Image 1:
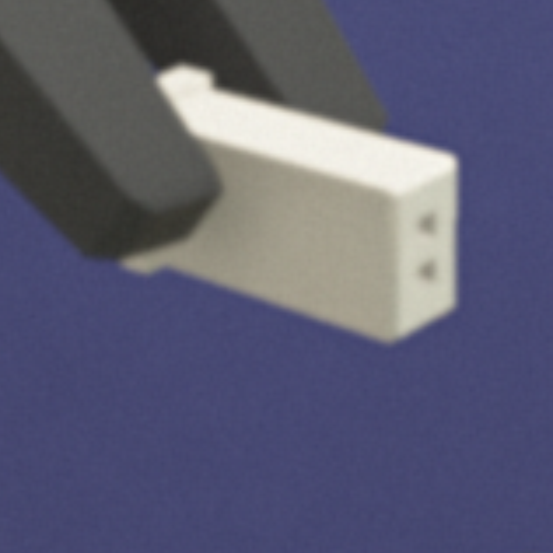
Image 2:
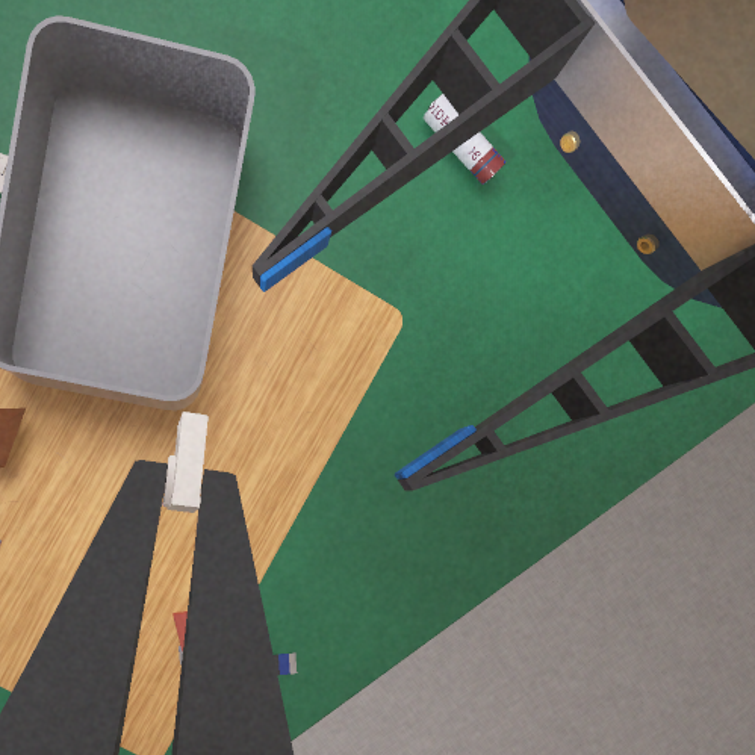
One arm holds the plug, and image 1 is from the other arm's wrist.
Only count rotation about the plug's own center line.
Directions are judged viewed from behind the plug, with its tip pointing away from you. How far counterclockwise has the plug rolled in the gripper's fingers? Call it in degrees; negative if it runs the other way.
-5
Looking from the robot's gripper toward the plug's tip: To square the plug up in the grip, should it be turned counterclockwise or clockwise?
Counterclockwise
